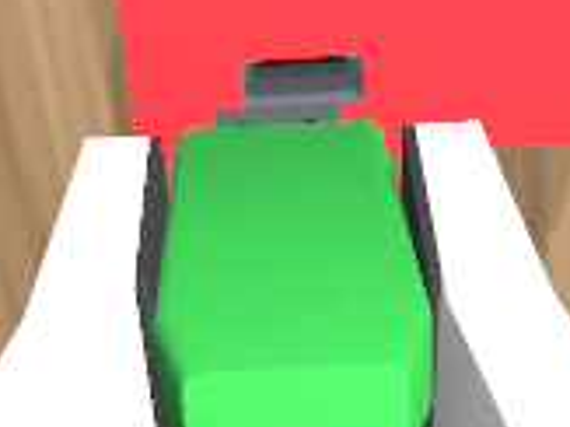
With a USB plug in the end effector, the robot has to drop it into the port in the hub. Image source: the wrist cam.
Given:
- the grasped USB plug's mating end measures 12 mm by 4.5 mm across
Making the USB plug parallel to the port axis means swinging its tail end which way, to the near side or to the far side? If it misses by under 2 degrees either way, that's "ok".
Far side

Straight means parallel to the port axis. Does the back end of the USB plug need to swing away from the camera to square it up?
Yes

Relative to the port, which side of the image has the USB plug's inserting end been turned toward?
Left

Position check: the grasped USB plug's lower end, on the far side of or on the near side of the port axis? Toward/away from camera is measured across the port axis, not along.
Far side

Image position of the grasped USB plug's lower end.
[278, 125]

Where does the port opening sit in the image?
[301, 81]

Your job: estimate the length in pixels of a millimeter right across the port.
9.7

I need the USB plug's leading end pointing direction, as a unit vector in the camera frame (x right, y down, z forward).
[-0.02, -0.42, 0.91]

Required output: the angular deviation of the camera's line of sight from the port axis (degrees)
23

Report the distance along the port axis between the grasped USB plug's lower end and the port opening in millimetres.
6.9 mm

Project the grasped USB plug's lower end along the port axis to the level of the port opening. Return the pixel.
[279, 97]

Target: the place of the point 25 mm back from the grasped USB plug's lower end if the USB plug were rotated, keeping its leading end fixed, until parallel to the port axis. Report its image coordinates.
[271, 256]
